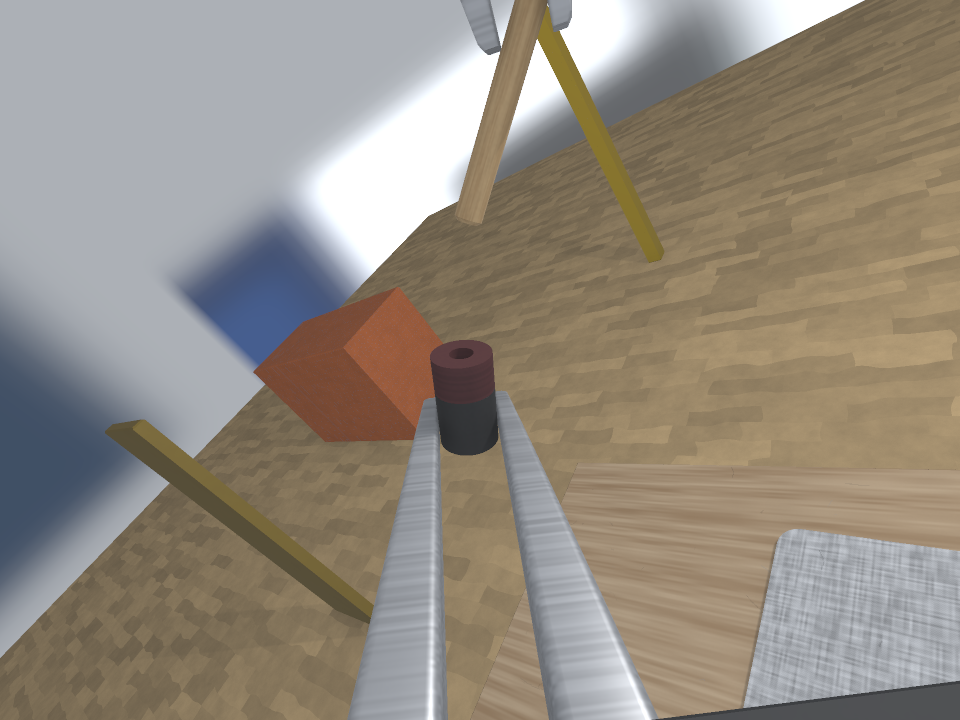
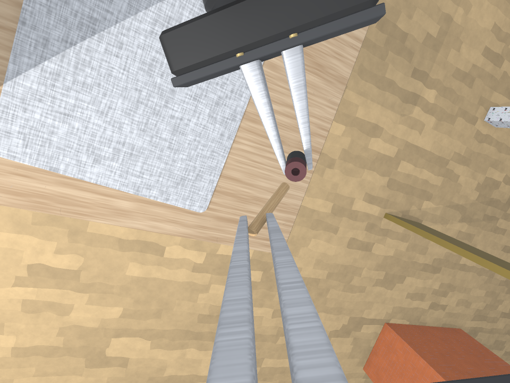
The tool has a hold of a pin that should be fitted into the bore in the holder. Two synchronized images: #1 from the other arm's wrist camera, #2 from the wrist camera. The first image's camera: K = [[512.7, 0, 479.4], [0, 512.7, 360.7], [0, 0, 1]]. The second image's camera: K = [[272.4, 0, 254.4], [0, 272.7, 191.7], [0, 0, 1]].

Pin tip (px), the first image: (467, 222)
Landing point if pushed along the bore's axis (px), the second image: (288, 166)
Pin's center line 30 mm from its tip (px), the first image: (515, 54)
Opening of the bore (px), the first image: (461, 353)
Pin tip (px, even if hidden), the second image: (285, 185)

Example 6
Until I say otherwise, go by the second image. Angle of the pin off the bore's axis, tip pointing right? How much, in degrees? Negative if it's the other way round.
19

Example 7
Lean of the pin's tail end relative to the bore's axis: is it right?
No
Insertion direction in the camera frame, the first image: [0.07, 0.88, 0.46]
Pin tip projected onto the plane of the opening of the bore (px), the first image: (478, 361)
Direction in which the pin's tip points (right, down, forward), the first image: [-0.29, 0.89, 0.34]
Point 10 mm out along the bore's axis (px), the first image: (457, 313)

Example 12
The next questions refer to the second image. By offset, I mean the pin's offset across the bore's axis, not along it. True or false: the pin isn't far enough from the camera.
True

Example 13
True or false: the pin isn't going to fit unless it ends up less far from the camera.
False
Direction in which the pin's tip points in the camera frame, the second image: [0.47, -0.56, 0.68]
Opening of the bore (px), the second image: (295, 171)
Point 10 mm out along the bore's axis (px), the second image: (295, 177)

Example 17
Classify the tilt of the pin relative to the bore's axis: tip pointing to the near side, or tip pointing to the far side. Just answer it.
Near side

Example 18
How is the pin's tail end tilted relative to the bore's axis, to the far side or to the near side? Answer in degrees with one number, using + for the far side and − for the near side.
13
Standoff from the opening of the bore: 31 mm
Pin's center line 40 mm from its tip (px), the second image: (251, 231)

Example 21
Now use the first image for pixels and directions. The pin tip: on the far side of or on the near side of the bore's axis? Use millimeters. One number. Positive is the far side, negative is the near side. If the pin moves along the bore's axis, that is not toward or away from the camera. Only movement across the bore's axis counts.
-5
